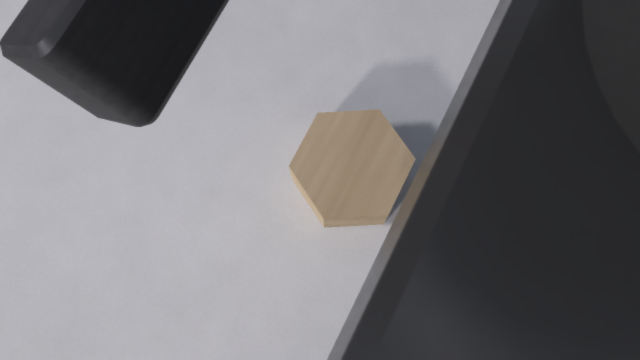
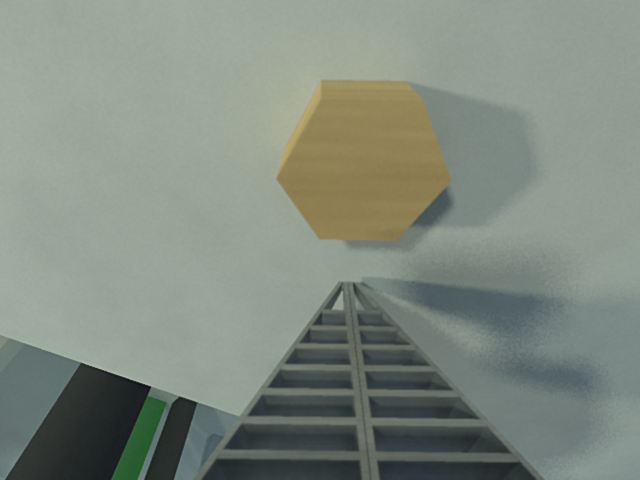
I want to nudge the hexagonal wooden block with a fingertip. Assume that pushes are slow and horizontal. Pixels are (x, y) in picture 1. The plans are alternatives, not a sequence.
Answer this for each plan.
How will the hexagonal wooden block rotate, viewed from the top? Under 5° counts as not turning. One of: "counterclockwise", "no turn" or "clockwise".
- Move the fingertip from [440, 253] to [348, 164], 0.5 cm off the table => no turn
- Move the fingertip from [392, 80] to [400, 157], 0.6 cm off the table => clockwise
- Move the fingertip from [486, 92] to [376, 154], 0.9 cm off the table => no turn
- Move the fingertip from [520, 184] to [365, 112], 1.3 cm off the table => counterclockwise
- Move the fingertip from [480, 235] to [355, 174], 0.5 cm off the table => no turn
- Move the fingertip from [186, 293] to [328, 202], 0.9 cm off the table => counterclockwise
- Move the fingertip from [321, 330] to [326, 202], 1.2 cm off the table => clockwise
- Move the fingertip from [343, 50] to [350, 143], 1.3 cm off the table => no turn
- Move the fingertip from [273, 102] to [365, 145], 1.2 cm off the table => clockwise
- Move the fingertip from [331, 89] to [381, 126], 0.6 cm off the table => clockwise
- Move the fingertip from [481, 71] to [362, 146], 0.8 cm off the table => counterclockwise
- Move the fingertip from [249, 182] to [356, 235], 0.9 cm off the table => counterclockwise
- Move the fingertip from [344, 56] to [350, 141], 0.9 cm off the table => no turn
